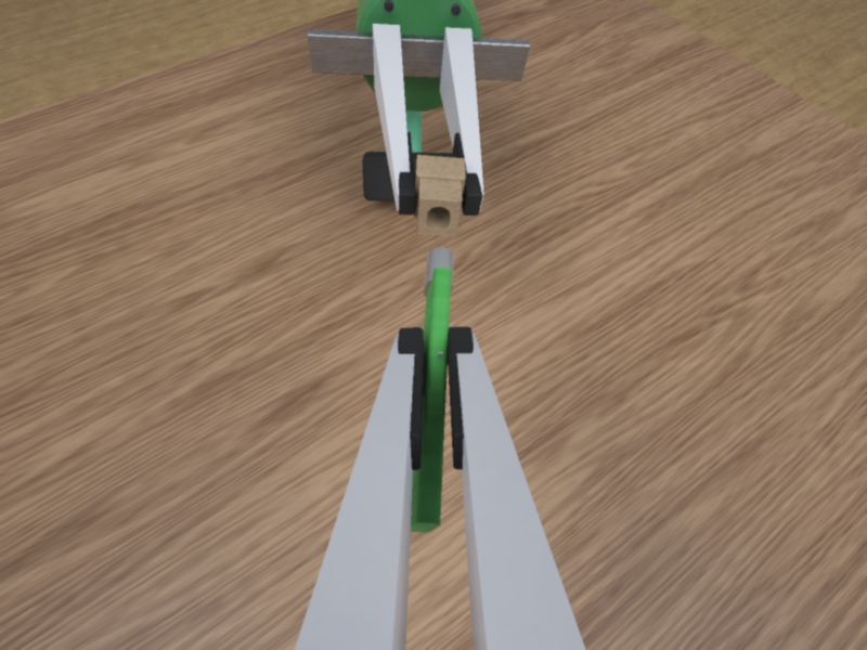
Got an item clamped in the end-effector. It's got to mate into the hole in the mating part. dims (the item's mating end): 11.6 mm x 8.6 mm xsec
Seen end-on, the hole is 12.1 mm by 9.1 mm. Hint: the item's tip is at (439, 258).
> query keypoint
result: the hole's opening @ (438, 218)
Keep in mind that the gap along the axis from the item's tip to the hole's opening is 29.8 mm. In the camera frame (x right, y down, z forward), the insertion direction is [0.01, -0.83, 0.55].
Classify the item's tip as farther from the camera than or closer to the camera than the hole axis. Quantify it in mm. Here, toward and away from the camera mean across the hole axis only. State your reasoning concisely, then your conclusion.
Tip at (439, 258), hole at (438, 218)
Gap along the axis ≈ 29.8 mm
Pushed straight in, it lands at (440, 197)
Its miss has a component of 20.9 px closer to the camera
Scale that way ≈ 2.06 px/mm
Offset = 20.9 / 2.06 = 10.1 mm
Final answer: Closer, 10.1 mm
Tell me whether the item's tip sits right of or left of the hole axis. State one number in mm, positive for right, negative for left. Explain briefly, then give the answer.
Tip at (439, 258), hole at (438, 218)
Gap along the axis ≈ 29.8 mm
Pushed straight in, it lands at (440, 197)
Its miss has a component of 1.7 px right
Scale that way ≈ 2.66 px/mm
Offset = 1.7 / 2.66 = 0.6 mm
Final answer: 0.6
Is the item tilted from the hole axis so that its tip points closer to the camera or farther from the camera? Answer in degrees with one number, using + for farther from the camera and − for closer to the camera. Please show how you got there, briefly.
If it were straight, the item would be seen about 48° from end-on
It's seen about 49° from end-on
Its back end leans 49 - 48 = 1° farther from the camera, so its tip points closer to the camera
Final answer: -1
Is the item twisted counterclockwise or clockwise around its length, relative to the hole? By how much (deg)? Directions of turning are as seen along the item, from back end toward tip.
Clockwise, 7°
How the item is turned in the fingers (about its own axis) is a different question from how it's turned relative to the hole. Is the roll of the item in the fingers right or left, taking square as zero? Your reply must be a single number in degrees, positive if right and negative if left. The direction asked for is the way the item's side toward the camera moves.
12
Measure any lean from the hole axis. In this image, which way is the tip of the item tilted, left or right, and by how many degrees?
Right, 3 degrees
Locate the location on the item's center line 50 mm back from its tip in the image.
(431, 400)
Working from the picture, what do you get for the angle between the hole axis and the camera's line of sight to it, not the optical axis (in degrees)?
43°
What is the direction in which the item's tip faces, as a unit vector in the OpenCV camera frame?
[0.06, -0.84, 0.54]
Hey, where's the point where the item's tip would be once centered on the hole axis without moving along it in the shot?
(438, 278)
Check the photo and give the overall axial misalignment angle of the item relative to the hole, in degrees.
3°
